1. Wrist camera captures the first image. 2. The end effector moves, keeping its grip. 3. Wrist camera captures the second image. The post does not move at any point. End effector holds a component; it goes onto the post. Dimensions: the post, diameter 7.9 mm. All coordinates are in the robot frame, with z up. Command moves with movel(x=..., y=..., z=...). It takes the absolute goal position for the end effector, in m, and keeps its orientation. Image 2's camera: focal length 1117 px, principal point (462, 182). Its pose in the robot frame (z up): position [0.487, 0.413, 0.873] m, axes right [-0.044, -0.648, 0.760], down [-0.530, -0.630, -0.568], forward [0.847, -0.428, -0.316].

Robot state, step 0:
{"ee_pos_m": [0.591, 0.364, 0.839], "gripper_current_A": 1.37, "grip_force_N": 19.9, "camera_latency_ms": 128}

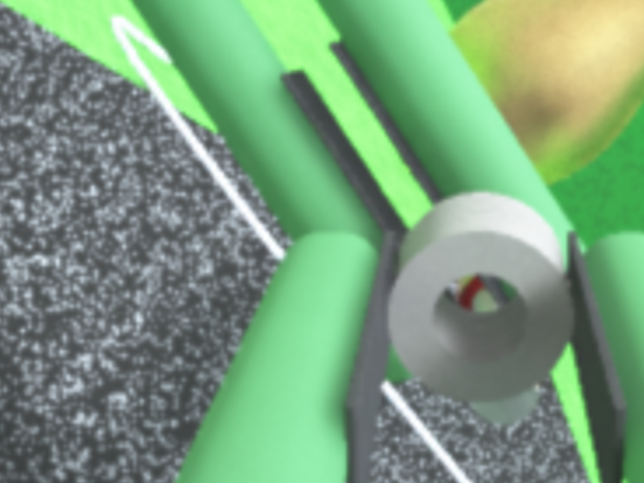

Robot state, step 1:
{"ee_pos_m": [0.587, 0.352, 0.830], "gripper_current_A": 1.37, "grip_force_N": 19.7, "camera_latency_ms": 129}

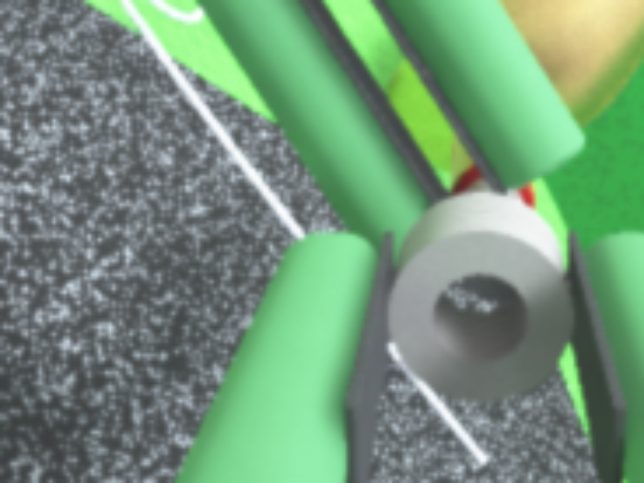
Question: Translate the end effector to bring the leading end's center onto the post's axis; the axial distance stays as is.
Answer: movel(x=0.587, y=0.351, z=0.831)
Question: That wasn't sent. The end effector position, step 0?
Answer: [0.591, 0.364, 0.839]
